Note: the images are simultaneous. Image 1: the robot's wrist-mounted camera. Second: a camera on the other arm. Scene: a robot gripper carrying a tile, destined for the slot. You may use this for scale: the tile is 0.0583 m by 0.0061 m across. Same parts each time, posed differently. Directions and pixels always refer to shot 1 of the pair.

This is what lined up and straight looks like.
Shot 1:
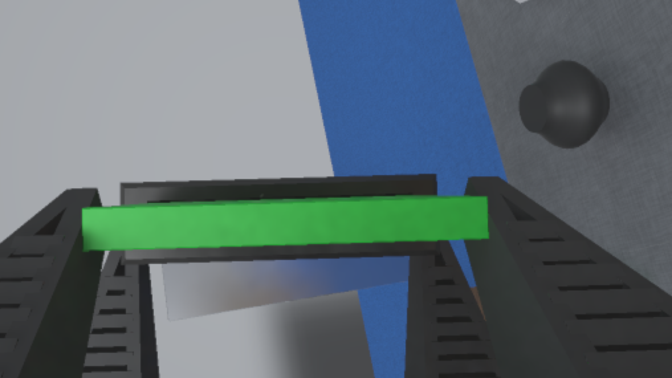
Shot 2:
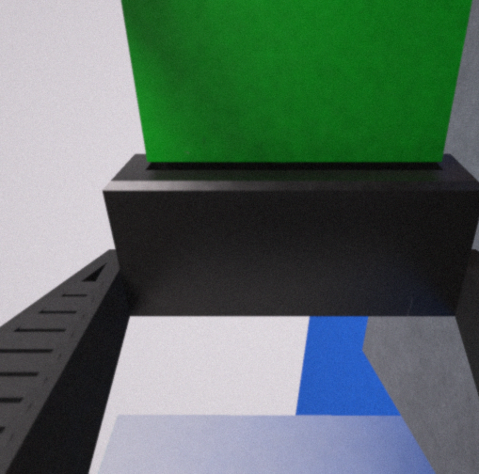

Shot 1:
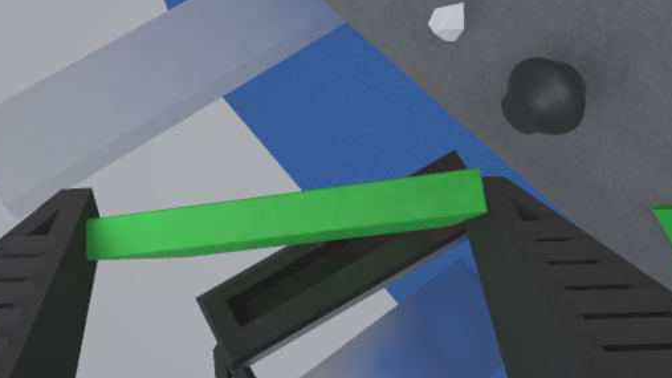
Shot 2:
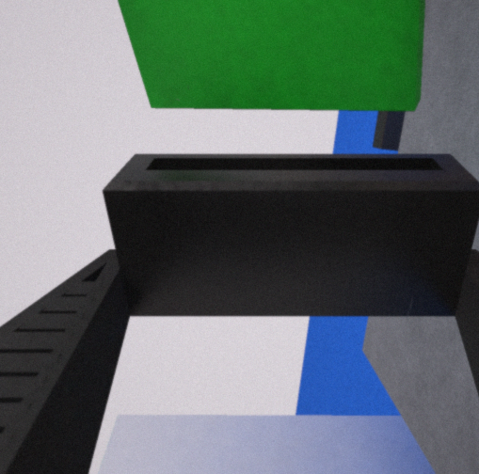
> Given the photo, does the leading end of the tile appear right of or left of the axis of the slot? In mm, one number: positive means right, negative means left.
-7.0

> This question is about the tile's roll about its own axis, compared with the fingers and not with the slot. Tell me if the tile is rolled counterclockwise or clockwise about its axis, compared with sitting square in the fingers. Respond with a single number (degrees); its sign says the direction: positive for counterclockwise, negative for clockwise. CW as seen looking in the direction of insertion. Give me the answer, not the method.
5

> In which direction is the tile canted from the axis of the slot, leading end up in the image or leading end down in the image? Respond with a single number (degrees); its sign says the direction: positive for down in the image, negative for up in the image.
-8

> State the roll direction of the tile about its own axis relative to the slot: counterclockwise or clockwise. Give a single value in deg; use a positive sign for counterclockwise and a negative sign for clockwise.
-24

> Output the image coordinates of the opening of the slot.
(344, 250)

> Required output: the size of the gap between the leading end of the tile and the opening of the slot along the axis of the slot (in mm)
10.5

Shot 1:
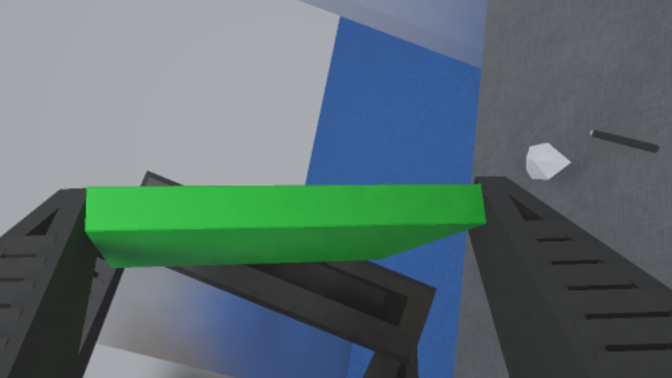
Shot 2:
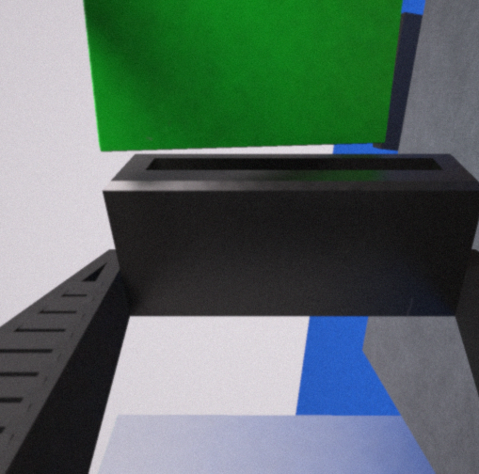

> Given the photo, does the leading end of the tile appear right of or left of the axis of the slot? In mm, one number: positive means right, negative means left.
-7.1

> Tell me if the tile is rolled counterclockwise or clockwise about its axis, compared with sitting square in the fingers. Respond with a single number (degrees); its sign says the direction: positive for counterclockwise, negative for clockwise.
1

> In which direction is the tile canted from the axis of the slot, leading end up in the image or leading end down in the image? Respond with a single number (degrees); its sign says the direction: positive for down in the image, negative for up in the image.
7

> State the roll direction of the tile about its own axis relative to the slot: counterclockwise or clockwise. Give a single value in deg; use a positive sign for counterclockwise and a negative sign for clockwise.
24

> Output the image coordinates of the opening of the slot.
(281, 262)

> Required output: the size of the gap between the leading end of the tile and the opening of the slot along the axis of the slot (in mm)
4.1
